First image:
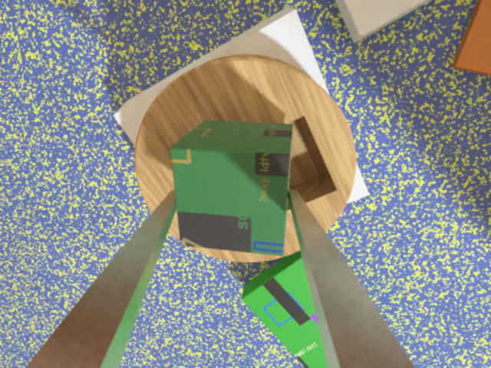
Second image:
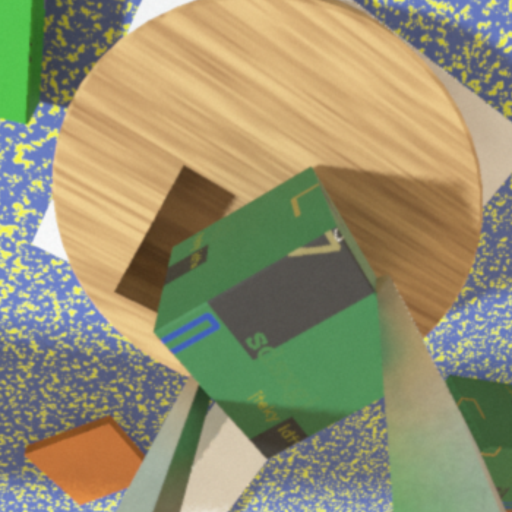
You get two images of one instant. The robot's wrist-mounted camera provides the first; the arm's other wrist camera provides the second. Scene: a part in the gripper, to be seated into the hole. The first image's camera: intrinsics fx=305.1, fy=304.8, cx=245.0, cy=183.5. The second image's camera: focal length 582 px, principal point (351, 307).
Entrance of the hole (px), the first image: (281, 172)
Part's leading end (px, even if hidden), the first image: (247, 163)
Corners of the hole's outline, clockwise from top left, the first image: (223, 154), (304, 115), (337, 190), (261, 221)
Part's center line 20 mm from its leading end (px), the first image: (241, 178)
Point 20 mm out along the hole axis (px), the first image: (283, 189)
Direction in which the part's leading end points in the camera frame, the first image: [0.16, -0.41, 0.90]
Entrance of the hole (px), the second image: (220, 271)
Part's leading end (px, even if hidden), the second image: (283, 268)
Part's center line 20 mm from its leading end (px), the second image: (288, 299)
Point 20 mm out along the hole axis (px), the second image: (210, 304)
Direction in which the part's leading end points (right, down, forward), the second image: [-0.17, -0.48, 0.86]
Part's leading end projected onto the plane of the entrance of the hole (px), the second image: (284, 262)
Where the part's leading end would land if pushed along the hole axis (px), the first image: (248, 160)

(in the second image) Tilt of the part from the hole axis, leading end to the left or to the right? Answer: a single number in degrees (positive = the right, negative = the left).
-5.8

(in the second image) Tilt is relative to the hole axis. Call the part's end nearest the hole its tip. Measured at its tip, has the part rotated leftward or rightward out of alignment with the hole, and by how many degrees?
Leftward, 5.8°

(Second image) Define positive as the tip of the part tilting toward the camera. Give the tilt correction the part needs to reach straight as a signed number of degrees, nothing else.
3.5

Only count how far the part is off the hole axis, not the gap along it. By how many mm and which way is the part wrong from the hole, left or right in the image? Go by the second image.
18.4 mm right

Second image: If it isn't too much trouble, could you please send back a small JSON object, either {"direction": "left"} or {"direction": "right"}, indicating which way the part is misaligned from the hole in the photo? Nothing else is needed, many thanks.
{"direction": "right"}

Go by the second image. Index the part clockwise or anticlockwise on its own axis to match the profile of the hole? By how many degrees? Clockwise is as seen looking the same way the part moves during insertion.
27.7 deg anticlockwise

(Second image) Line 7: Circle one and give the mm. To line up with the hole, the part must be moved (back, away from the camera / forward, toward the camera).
Back, away from the camera, 7.3 mm

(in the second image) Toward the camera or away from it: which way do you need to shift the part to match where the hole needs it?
Away
